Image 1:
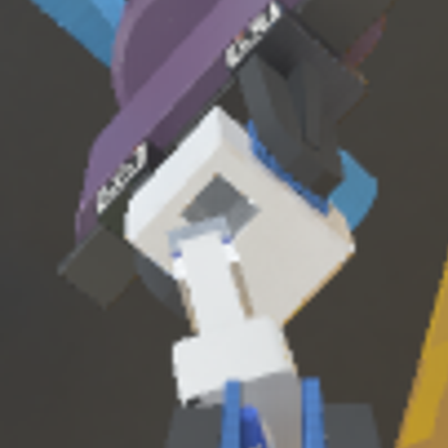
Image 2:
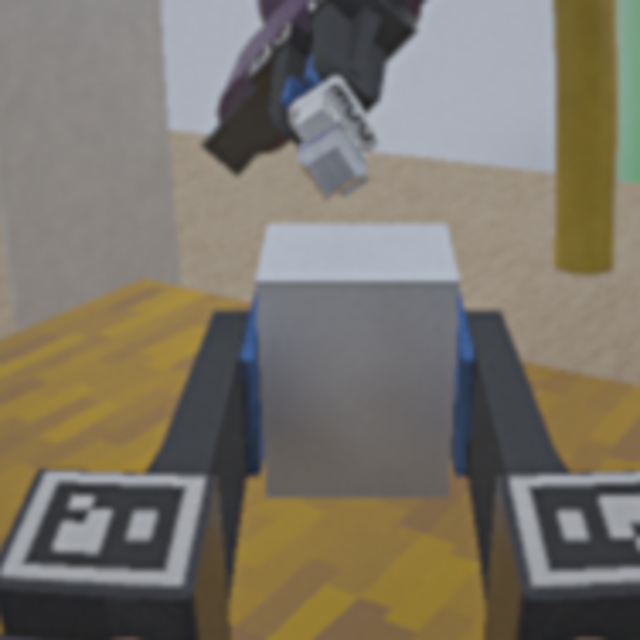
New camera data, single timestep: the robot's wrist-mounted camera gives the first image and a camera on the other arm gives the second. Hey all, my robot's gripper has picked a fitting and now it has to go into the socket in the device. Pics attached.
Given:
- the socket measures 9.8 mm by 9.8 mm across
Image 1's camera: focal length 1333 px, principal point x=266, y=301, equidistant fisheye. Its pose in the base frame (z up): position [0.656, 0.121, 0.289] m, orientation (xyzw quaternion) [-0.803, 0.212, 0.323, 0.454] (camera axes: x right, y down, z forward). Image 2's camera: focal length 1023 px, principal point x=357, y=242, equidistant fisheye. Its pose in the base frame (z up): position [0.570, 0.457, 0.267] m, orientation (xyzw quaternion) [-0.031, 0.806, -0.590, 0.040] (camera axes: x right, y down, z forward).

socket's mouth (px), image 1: x=220, y=212
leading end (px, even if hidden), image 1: x=201, y=242
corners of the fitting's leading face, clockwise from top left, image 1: x=175, y=229, x=216, y=218, x=226, y=254, x=186, y=266
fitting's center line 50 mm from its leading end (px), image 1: x=249, y=421
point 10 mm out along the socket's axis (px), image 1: x=222, y=232
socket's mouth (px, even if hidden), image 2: x=341, y=282
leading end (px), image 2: x=331, y=170
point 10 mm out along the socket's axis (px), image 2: x=342, y=255
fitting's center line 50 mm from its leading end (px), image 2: x=333, y=123
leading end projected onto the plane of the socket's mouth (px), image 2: x=326, y=237
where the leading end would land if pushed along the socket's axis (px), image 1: x=198, y=178
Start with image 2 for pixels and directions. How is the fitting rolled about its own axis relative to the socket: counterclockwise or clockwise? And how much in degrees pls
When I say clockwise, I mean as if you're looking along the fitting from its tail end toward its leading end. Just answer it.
clockwise, 33.4 degrees
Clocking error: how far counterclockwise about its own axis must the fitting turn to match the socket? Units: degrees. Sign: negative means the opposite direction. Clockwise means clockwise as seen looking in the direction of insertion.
+33.4
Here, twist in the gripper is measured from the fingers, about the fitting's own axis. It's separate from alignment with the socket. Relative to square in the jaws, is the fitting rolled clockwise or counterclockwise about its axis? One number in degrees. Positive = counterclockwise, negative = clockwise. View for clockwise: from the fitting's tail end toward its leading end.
+13.3
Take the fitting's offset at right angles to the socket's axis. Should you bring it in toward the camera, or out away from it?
Out away from it
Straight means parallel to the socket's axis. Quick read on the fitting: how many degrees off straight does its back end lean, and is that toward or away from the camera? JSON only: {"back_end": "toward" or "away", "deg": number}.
{"back_end": "away", "deg": 6.1}
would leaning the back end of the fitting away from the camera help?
no
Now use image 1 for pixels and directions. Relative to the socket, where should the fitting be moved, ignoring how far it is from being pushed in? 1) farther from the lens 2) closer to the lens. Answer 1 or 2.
1
